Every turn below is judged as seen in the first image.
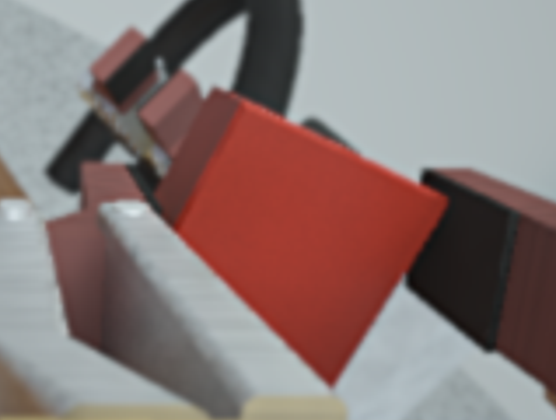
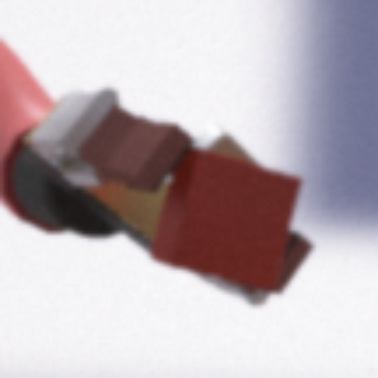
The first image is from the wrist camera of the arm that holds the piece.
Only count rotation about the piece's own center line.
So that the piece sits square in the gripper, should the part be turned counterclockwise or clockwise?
Counterclockwise
